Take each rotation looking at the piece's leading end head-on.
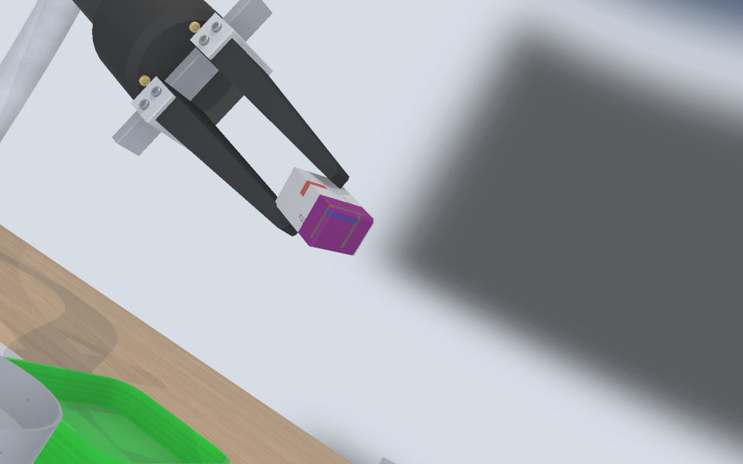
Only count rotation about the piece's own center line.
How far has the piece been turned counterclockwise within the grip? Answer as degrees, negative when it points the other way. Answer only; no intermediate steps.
18

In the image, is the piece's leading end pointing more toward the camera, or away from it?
Toward
